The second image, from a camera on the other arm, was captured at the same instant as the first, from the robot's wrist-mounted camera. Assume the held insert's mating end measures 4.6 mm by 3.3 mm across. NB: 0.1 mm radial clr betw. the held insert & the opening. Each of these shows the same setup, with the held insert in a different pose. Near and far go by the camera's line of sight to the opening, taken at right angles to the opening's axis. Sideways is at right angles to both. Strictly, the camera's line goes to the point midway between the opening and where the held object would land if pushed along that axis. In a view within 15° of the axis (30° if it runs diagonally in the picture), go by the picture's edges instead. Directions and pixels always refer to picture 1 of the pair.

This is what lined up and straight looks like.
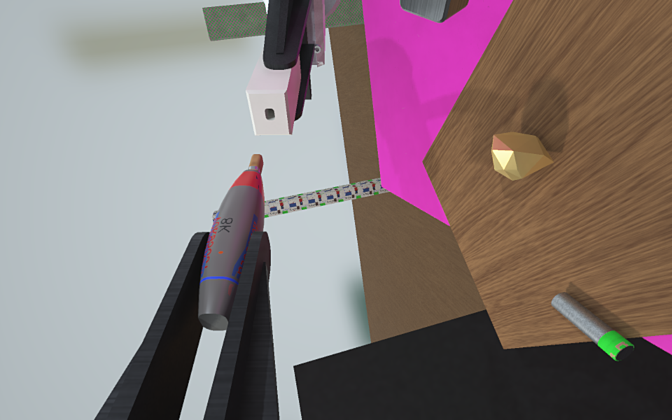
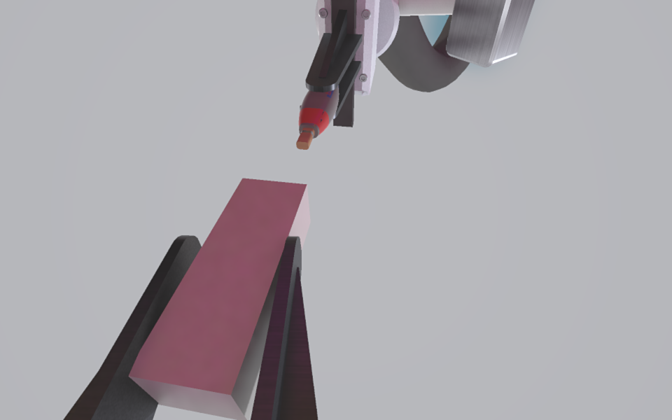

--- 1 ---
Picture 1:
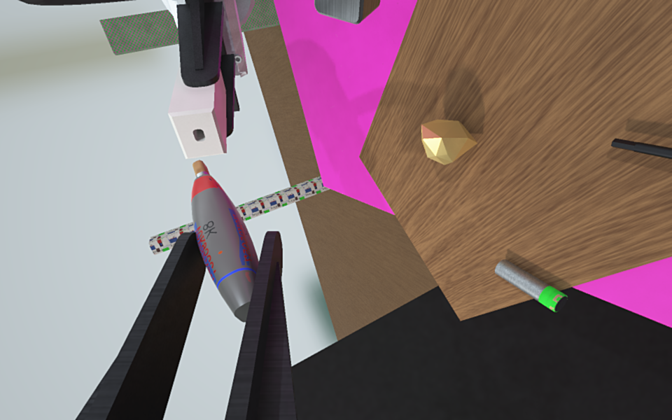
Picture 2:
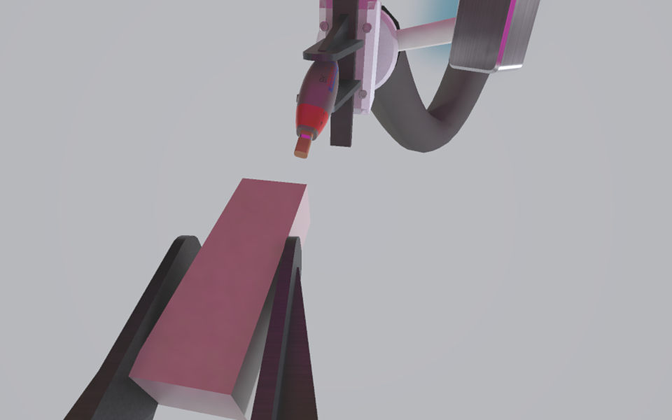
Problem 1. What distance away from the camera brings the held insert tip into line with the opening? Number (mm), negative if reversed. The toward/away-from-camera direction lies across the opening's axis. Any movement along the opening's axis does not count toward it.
+1.8

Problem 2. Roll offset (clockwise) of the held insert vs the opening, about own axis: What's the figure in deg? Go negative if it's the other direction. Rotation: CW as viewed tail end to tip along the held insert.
-15

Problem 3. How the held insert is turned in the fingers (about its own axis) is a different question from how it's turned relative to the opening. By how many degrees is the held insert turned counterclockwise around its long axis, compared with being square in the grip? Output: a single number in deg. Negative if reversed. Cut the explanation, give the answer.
+14

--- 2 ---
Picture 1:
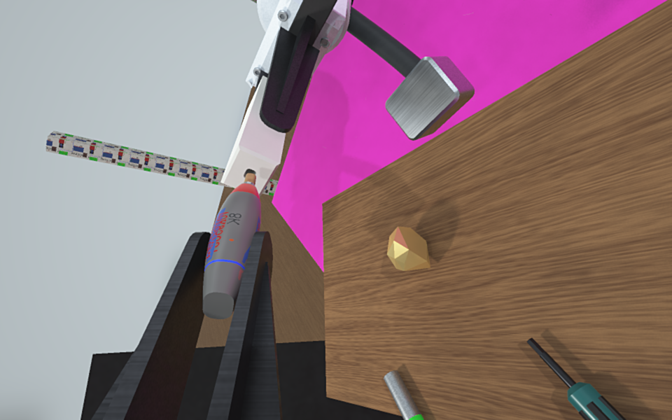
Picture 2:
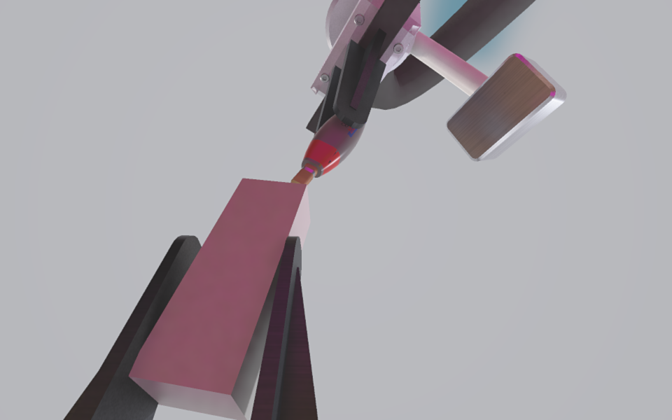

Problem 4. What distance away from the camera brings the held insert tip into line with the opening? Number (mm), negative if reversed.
+3.6

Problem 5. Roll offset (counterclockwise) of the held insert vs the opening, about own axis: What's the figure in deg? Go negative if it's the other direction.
+16

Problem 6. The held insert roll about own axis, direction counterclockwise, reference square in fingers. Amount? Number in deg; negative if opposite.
-15

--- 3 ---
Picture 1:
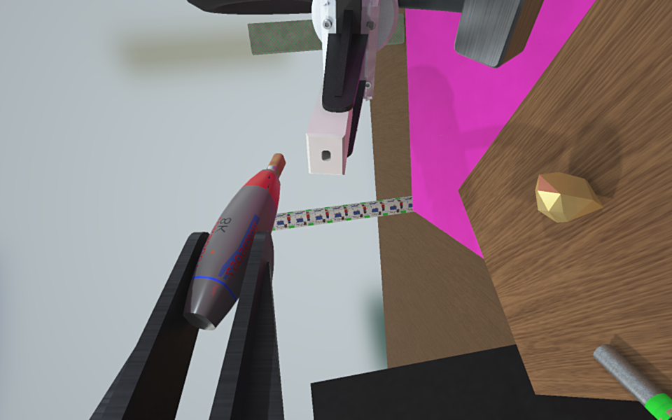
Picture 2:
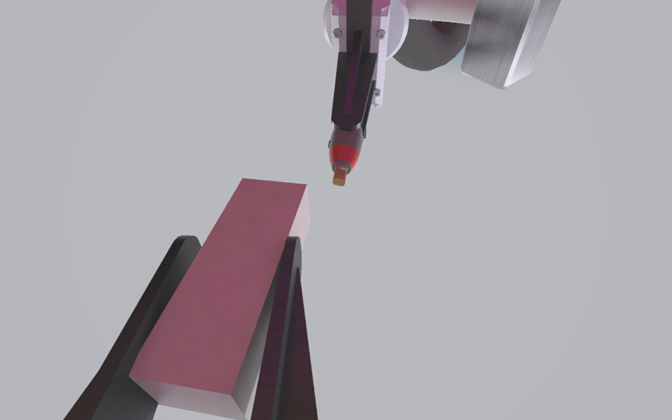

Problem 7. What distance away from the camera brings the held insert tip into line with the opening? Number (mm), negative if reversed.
+9.7

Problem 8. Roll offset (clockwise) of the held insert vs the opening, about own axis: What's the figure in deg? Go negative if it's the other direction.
-10

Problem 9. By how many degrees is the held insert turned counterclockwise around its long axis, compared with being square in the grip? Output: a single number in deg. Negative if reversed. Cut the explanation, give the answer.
+10

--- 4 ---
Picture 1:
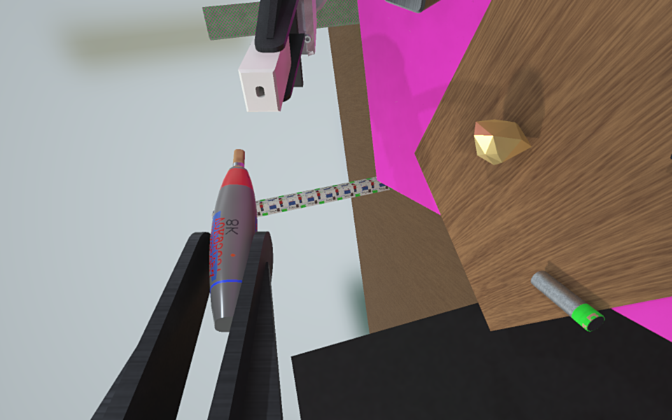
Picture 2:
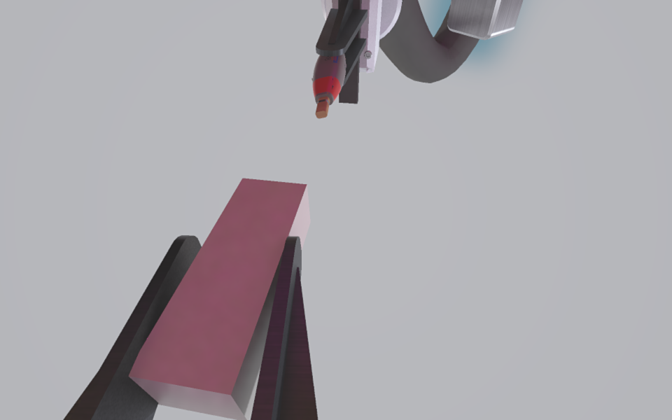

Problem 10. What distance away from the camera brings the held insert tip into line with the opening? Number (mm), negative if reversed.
+3.2

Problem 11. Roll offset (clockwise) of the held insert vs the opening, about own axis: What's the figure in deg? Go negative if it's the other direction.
+15

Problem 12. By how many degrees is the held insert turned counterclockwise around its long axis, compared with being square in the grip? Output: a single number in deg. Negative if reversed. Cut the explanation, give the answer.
-15
